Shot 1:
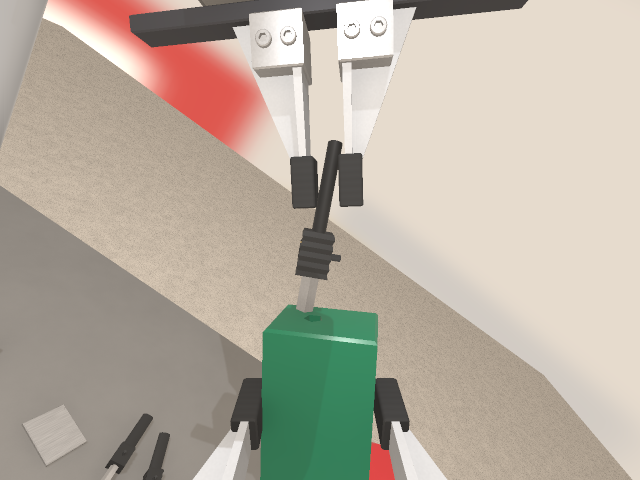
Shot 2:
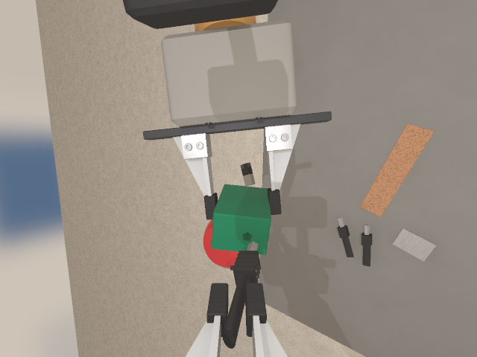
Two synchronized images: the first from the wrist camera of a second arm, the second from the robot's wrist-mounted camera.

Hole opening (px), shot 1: (313, 318)
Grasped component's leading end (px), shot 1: (304, 309)
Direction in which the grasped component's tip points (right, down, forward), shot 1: [-0.18, 0.98, 0.11]
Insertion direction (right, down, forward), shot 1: [-0.04, 0.99, 0.12]
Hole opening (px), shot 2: (247, 236)
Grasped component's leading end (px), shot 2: (253, 245)
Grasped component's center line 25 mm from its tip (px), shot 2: (246, 272)
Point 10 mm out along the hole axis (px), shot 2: (246, 245)
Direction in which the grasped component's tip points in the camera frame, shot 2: [0.22, -0.33, 0.92]
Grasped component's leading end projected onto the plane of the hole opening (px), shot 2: (253, 244)
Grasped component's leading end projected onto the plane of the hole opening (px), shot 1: (304, 312)
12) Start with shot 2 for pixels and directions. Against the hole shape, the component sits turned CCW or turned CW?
CCW
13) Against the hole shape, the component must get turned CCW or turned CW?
CW
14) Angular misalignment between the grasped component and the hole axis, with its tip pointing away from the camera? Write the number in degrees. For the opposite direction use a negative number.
-1
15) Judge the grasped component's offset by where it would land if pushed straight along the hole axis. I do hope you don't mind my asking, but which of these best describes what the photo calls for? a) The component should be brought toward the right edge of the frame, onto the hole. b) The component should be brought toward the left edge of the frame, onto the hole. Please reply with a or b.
b
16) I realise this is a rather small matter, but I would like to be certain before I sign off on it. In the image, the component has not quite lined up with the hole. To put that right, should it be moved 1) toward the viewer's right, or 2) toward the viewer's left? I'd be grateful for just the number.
2
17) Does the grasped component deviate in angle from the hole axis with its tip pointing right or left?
Right
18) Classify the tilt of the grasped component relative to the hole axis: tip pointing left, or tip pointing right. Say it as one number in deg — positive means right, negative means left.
+8
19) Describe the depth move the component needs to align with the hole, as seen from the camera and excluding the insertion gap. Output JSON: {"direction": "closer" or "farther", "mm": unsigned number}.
{"direction": "closer", "mm": 5.4}
